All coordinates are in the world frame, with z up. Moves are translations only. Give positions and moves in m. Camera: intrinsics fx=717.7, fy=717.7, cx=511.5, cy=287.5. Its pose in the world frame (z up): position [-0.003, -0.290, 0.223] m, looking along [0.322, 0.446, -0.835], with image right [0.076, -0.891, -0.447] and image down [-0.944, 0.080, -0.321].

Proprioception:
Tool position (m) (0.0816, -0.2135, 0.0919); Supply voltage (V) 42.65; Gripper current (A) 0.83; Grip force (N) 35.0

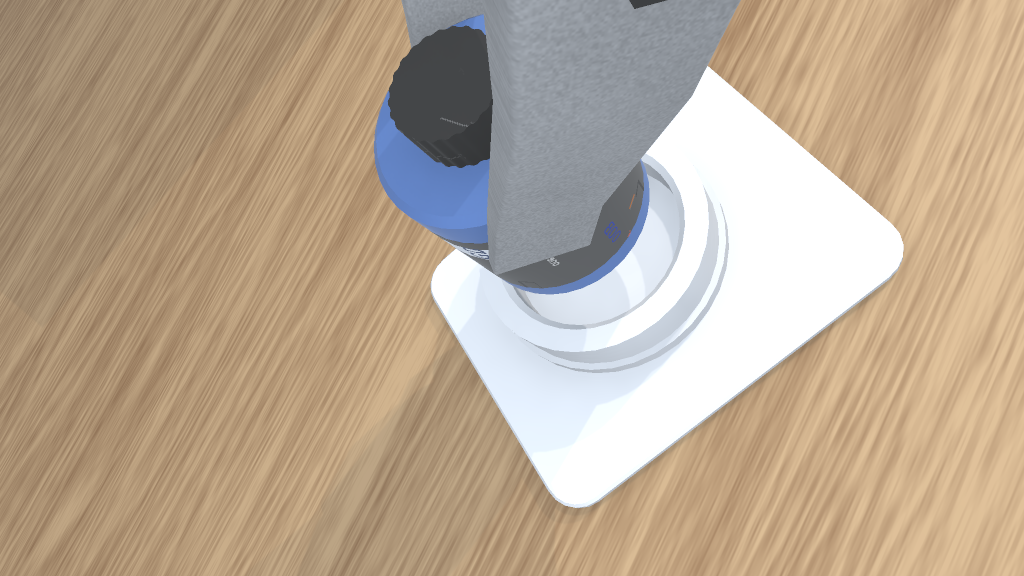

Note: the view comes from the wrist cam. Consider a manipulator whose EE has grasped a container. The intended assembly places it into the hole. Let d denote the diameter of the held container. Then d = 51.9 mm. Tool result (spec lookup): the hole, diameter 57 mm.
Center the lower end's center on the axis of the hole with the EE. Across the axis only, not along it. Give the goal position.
(0.0818, -0.2135, 0.0919)
